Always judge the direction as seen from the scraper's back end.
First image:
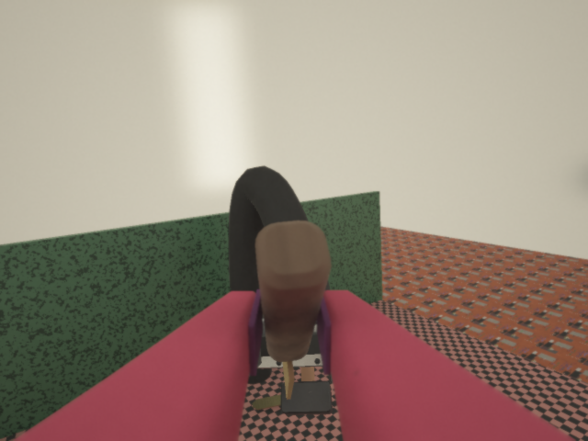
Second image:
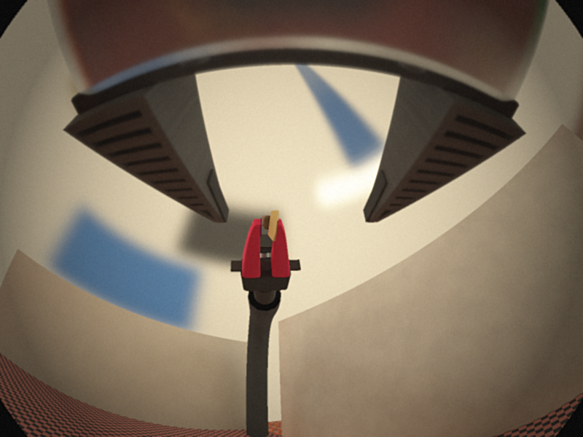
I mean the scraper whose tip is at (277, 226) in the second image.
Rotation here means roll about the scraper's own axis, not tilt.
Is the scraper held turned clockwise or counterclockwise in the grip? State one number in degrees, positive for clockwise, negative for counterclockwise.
-7
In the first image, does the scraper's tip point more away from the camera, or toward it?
Away
